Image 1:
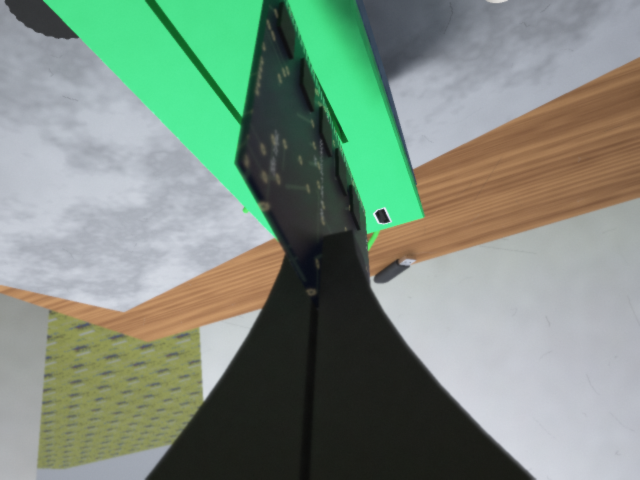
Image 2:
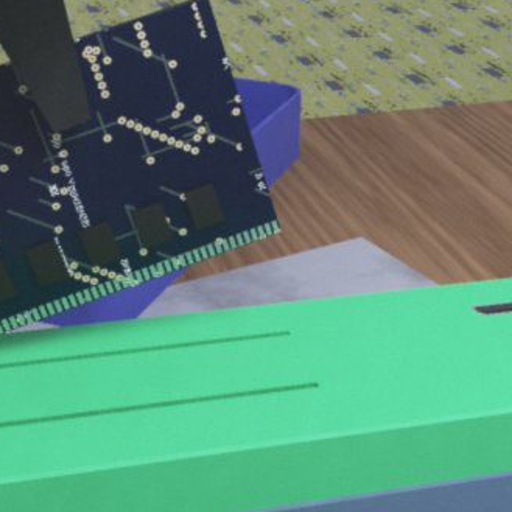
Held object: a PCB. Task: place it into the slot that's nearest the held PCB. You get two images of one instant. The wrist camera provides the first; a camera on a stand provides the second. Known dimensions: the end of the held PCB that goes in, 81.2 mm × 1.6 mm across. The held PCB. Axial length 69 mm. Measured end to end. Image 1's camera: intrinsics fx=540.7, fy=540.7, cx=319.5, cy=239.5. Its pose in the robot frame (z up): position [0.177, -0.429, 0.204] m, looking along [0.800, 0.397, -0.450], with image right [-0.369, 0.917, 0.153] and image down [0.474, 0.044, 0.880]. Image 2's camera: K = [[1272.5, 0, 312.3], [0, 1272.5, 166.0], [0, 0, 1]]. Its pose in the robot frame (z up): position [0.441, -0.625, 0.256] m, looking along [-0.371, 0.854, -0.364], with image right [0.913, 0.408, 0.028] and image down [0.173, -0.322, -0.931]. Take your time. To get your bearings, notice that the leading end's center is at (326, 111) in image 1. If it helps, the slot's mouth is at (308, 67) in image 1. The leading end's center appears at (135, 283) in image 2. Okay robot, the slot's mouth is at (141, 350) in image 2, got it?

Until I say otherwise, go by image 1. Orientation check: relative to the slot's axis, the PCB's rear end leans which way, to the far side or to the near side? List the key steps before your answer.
If it were straight, the PCB would be seen about 50° from end-on
It's seen about 34° from end-on
Its rear end leans 50 - 34 = 16° to the near side, so its leading end points to the far side
Final answer: Near side

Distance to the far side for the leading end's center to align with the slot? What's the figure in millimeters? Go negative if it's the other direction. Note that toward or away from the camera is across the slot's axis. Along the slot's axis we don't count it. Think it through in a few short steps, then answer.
Image 1: leading end at (326, 111), slot at (308, 67)
Image 2: leading end at (135, 283), slot at (141, 350)
Let g be the gap along the axis, d the offset away from image 1's camera, and s the offset to the right in image 1
s ≈ 2.5 mm
In image 1 it looks 12.4 mm out along the axis: 0.71 g + 0.7 d - 0.01 s = 12.4
In image 2 it looks -0.9 mm across the axis (right is positive): 1.0 d + 0.04 s = -0.9
Solving: g = 18.5 mm, d = -1.0 mm
Final answer: 1.0

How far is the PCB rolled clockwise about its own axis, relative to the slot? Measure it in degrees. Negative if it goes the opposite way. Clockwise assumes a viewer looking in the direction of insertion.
1

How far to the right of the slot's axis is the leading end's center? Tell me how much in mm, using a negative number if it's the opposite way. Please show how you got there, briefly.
Leading end at (326, 111), slot at (308, 67)
Gap along the axis ≈ 18.4 mm
Pushed straight in, it lands at (316, 63)
Its miss has a component of 8.5 px right
Scale that way ≈ 3.39 px/mm
Offset = 8.5 / 3.39 = 2.5 mm
Final answer: 2.5

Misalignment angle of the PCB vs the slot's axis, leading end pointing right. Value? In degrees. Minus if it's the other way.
7
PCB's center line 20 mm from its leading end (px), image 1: (326, 157)
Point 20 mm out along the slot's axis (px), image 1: (318, 120)
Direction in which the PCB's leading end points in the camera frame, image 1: [0.01, -0.74, 0.67]
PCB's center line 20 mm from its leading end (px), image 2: (111, 221)
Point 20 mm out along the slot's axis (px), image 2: (139, 282)
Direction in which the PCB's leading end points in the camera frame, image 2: [0.24, 0.84, 0.48]
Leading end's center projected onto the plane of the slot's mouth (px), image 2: (137, 345)
